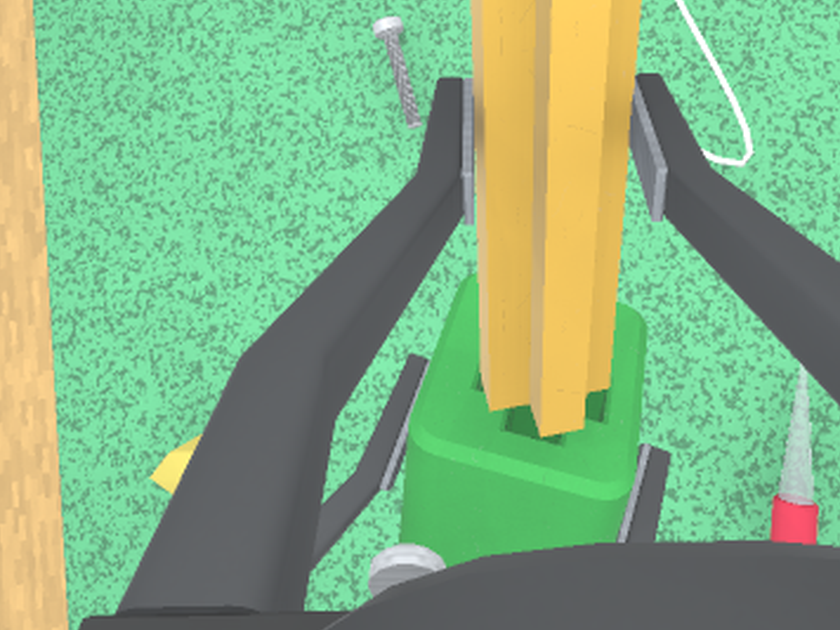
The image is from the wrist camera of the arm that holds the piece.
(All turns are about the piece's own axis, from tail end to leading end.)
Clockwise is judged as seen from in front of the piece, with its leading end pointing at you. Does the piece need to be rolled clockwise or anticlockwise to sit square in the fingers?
anticlockwise

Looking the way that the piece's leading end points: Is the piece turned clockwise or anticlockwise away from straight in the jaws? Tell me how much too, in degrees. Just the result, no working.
anticlockwise, 12 deg

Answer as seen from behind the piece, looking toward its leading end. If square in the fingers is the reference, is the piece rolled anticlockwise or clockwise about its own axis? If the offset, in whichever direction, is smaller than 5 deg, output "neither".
anticlockwise

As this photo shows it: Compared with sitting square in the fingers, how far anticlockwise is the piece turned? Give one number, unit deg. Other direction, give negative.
12
